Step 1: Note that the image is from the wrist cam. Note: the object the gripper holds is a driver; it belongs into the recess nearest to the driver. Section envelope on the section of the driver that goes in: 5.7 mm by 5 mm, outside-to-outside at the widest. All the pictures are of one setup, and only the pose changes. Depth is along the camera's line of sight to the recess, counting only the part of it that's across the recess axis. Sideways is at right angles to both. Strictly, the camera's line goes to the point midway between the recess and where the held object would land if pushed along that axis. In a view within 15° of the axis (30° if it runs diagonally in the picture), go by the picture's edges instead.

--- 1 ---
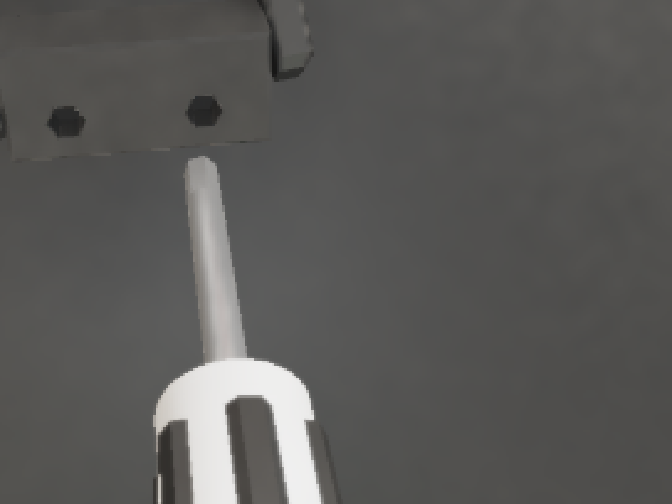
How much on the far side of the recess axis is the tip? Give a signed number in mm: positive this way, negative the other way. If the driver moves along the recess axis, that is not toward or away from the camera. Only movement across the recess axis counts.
5
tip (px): (200, 168)
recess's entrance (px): (204, 112)
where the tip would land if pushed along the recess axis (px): (194, 139)

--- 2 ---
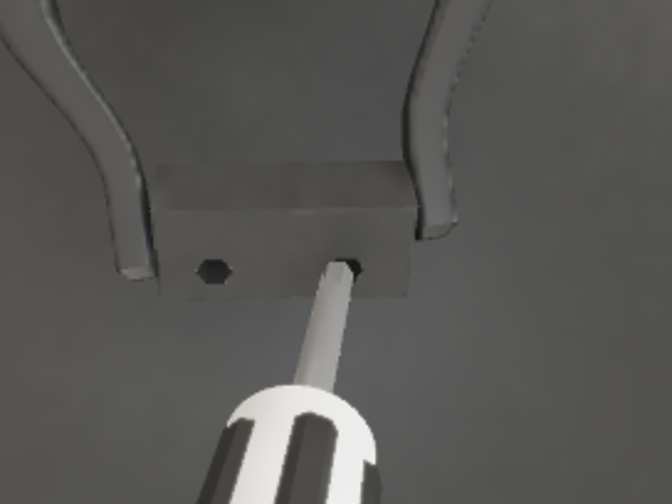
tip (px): (337, 274)
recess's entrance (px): (345, 271)
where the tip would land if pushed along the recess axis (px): (337, 271)

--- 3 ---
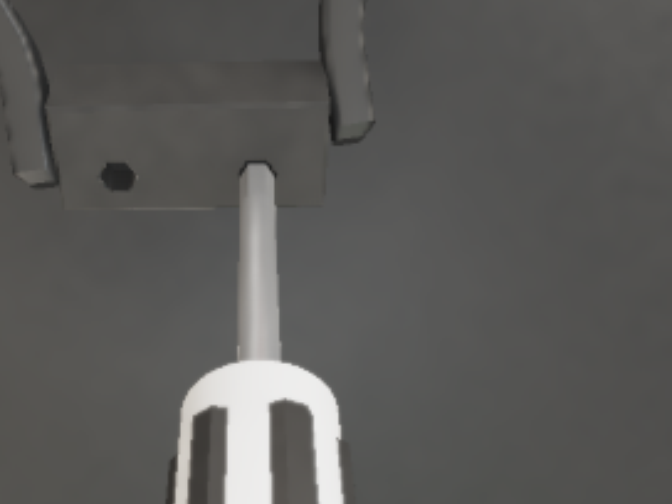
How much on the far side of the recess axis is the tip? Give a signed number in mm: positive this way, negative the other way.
0
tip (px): (257, 175)
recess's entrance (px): (257, 175)
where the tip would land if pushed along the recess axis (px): (257, 175)

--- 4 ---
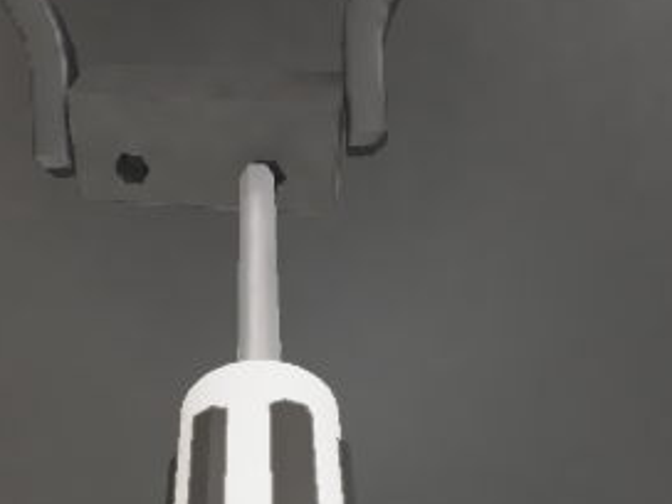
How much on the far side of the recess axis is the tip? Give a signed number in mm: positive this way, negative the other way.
0
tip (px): (257, 175)
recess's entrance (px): (266, 176)
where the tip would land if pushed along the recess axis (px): (258, 172)

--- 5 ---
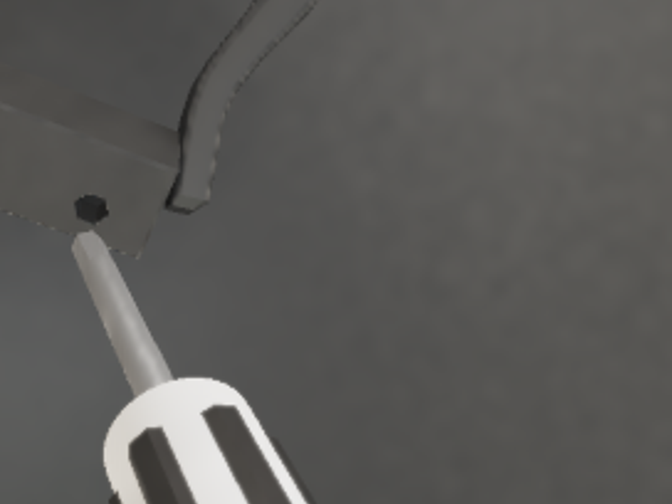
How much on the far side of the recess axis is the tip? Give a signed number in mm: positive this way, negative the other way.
1
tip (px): (86, 244)
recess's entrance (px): (90, 209)
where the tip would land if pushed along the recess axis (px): (92, 217)

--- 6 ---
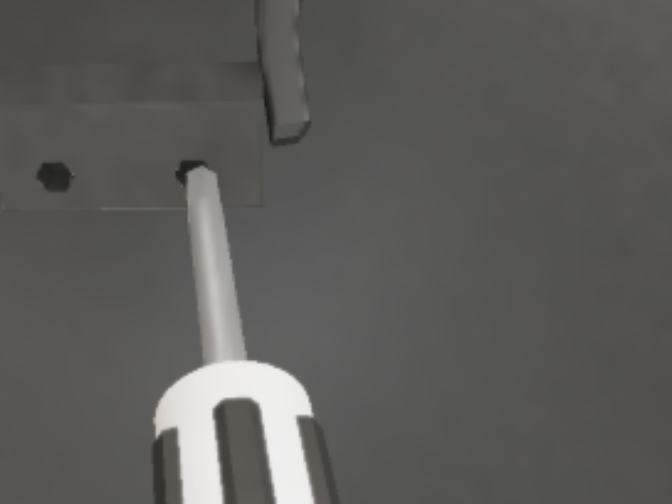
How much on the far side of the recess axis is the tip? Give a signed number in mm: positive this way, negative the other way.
0
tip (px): (200, 179)
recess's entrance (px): (193, 175)
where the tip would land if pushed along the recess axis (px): (200, 178)

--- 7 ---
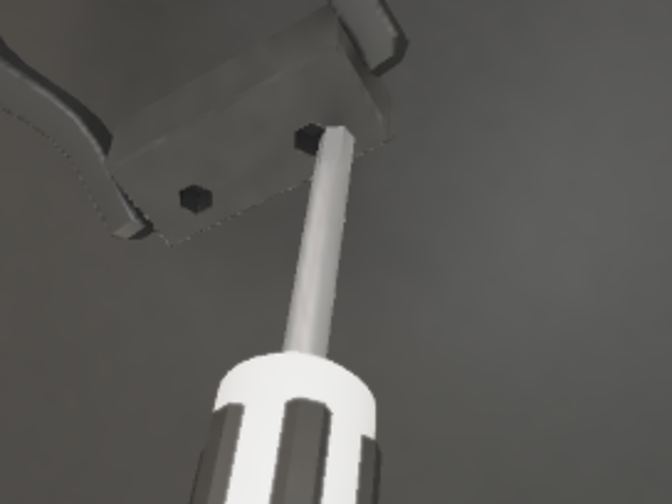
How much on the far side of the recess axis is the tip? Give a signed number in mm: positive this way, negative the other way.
-2
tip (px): (337, 138)
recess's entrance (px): (312, 140)
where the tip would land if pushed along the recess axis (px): (337, 129)

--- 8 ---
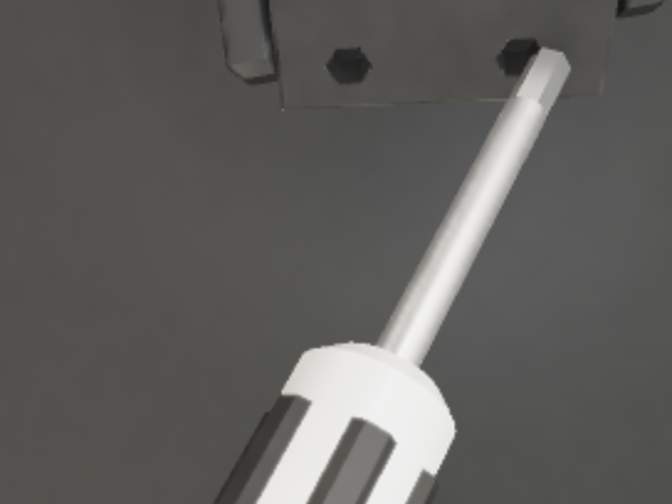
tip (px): (551, 62)
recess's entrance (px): (520, 58)
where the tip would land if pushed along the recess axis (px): (550, 57)
